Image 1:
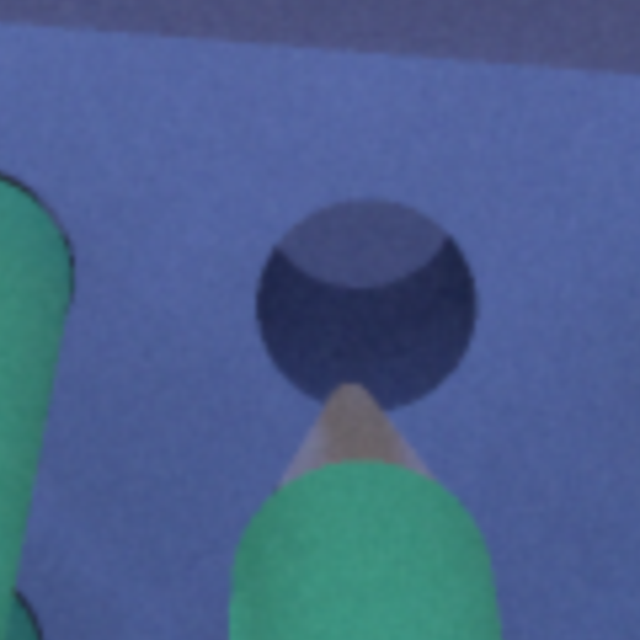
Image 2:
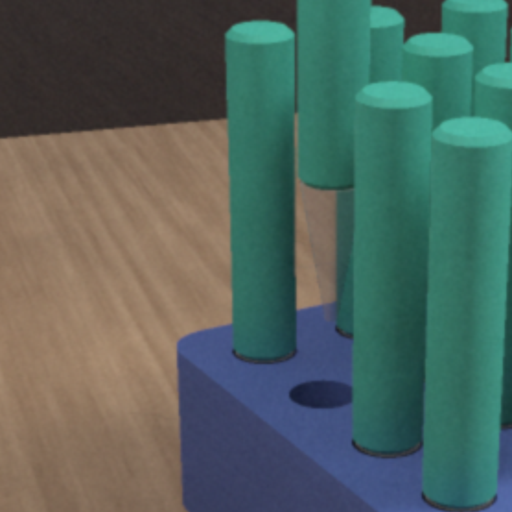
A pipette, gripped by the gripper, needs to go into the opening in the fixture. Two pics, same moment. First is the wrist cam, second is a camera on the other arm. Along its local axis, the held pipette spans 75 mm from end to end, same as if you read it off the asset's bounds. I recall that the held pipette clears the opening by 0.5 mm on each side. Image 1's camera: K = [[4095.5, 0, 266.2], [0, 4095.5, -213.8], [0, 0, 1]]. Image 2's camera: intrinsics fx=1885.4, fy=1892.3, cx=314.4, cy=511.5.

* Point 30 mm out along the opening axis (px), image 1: (379, 513)
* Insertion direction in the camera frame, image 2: [0.00, 0.88, 0.47]
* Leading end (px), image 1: (350, 403)
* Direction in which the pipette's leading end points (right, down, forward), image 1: [0.00, -0.17, 0.99]
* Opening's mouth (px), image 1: (366, 306)
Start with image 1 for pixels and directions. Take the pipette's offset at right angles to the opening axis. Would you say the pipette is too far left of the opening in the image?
Yes
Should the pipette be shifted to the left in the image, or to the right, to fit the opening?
It should be shifted to the right.
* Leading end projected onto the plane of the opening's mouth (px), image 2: (330, 395)
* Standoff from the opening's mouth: 12.7 mm
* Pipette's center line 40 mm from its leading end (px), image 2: (333, 58)
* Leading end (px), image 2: (331, 319)
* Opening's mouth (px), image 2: (323, 394)
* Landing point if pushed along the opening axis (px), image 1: (346, 322)
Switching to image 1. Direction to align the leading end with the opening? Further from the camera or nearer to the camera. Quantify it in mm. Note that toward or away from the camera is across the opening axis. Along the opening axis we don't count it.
Nearer, 0.8 mm
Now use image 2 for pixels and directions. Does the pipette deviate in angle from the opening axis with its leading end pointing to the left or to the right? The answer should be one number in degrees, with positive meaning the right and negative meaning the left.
0
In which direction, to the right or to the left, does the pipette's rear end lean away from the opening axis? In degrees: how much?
0°
